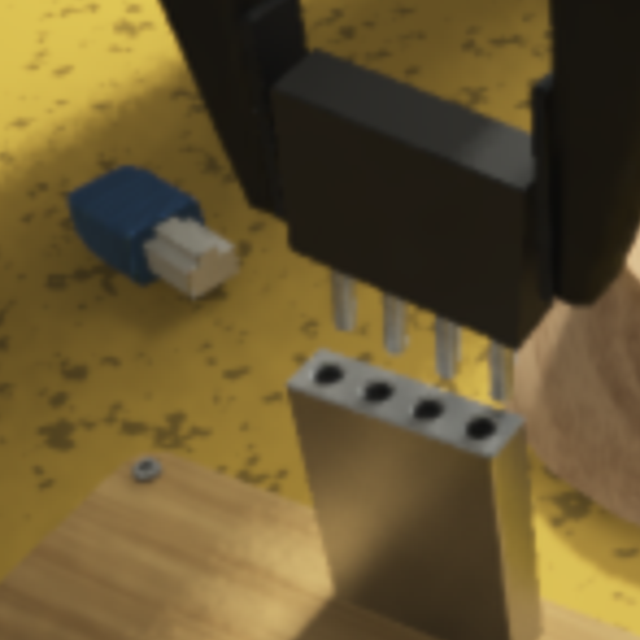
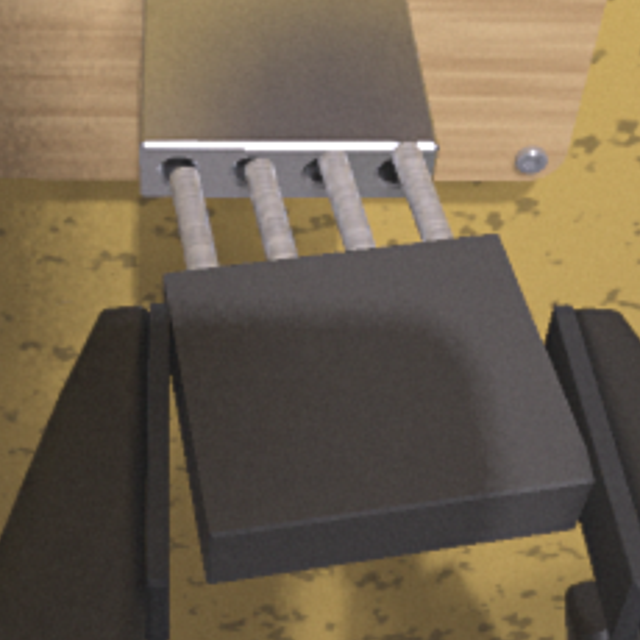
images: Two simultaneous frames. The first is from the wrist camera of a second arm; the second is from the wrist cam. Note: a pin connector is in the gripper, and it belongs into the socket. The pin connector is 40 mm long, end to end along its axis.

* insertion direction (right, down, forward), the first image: [0.05, 0.72, 0.69]
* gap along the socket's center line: 3.3 mm
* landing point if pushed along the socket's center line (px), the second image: (293, 141)
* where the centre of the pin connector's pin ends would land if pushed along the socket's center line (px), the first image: (424, 376)
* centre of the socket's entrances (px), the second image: (287, 173)
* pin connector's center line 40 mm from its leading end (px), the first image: (416, 116)
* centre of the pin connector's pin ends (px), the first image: (422, 357)

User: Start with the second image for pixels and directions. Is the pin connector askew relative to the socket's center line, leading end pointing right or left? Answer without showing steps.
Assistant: left

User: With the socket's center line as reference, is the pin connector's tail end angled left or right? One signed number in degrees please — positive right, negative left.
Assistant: +8.2

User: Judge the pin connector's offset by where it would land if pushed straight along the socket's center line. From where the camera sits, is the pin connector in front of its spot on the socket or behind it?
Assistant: in front

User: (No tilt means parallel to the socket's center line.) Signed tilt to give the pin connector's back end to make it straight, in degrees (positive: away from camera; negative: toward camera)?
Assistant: -4.8°

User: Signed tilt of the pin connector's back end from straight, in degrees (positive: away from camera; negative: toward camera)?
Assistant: +4.8°
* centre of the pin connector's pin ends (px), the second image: (295, 163)
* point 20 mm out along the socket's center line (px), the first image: (382, 277)
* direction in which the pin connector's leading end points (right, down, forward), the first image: [-0.05, 0.63, 0.78]
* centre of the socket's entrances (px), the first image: (402, 398)
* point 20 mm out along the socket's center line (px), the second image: (301, 324)

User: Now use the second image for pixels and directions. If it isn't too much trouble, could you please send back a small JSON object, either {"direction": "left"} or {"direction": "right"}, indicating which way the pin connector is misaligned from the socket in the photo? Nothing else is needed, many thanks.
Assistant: {"direction": "right"}

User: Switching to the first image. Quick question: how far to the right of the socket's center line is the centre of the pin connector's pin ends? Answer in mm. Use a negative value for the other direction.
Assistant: +3.4

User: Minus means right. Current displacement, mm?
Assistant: -3.4 mm

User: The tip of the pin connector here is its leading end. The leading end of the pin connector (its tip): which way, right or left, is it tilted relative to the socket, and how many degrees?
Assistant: Left, 4.6°

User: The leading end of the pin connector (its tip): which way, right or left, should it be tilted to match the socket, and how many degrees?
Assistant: Right, 4.6°
